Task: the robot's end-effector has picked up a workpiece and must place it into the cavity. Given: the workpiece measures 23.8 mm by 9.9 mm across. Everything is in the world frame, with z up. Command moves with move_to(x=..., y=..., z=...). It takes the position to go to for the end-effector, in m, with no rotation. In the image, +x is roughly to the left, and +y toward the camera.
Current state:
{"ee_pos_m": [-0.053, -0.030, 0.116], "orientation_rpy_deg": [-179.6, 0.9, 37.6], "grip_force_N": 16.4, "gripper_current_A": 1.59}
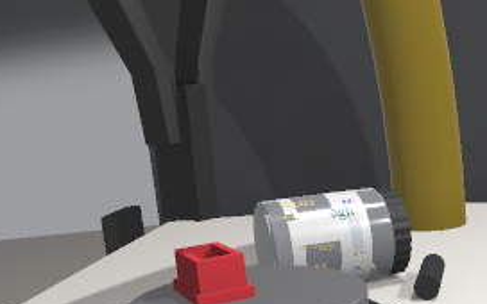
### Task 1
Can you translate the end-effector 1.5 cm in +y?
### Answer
move_to(x=-0.053, y=-0.015, z=0.116)
